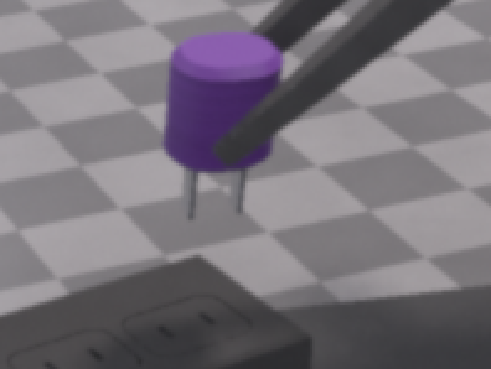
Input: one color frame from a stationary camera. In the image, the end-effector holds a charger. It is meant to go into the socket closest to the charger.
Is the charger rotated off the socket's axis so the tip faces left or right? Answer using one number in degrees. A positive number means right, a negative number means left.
-5

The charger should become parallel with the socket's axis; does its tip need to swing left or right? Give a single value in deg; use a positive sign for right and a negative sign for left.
5

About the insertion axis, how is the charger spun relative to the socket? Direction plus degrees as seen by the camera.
CW 14°

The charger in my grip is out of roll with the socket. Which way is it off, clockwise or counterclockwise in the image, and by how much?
Clockwise, by 14°.

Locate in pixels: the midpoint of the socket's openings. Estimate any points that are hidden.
(186,325)

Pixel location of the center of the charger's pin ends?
(211,211)

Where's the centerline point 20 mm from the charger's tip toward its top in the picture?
(218,142)

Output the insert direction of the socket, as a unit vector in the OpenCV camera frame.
[0.06, 0.84, 0.54]

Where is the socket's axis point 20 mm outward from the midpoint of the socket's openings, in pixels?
(186,257)

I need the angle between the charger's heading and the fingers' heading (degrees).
50

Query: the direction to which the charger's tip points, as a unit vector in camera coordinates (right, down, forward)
[-0.01, 0.79, 0.61]

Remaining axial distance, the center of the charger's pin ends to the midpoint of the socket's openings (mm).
32.8 mm

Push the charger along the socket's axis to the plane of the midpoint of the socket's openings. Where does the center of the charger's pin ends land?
(210,323)

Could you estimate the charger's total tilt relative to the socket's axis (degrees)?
7
